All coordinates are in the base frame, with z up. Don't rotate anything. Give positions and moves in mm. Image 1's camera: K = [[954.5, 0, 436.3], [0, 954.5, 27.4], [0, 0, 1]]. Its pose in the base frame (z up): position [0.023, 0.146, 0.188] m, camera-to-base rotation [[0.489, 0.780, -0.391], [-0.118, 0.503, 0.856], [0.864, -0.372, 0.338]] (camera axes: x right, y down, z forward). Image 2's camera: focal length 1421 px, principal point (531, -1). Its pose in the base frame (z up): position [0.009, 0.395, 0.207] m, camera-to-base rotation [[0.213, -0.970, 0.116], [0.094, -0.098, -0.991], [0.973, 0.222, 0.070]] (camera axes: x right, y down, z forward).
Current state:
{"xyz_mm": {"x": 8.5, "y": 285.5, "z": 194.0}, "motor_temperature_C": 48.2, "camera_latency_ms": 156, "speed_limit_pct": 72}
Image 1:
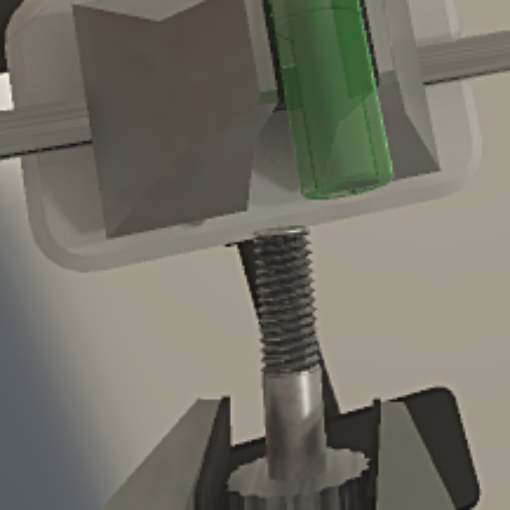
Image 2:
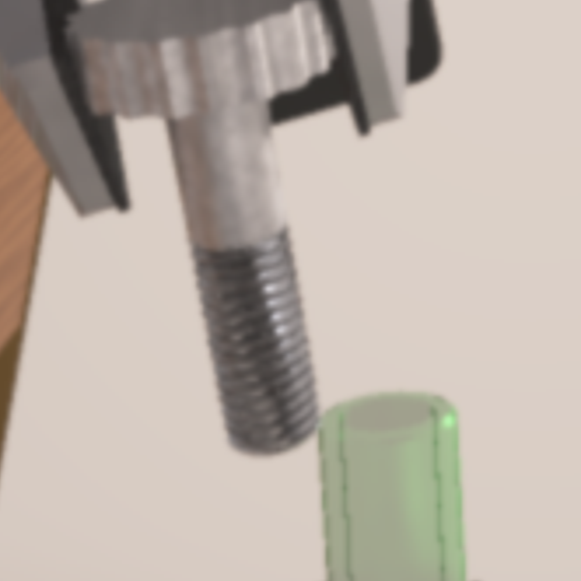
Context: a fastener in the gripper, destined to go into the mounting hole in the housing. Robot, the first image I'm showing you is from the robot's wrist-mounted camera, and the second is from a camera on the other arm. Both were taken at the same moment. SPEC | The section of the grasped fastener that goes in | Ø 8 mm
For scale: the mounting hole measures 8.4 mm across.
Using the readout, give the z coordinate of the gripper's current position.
194.0 mm
